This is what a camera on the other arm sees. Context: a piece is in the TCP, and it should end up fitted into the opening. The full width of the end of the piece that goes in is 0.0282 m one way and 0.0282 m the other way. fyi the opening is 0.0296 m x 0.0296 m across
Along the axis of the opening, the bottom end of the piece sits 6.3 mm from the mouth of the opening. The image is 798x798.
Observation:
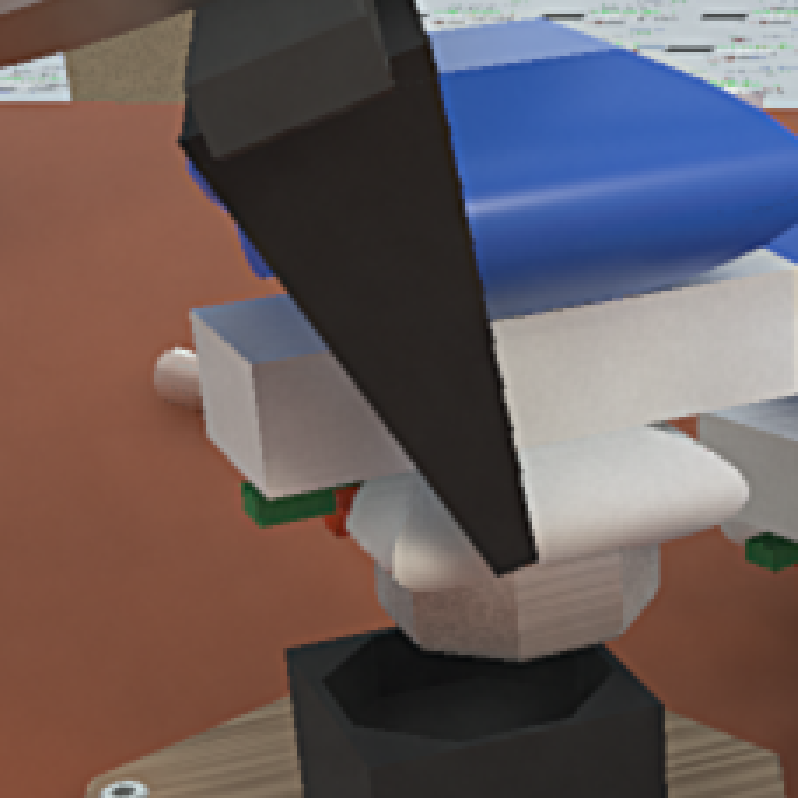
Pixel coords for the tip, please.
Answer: (520, 604)

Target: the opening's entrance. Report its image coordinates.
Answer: (468, 674)

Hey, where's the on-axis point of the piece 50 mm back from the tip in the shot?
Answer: (487, 126)

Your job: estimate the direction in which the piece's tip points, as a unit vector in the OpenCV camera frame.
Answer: [0.04, 0.85, 0.52]

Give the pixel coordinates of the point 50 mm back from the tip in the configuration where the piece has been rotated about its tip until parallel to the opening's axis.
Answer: (487, 126)

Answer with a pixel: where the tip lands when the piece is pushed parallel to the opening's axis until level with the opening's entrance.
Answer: (523, 657)

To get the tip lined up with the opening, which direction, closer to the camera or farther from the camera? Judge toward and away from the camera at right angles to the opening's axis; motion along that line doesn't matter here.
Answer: Closer

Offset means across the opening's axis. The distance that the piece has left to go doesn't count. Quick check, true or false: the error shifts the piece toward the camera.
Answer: False
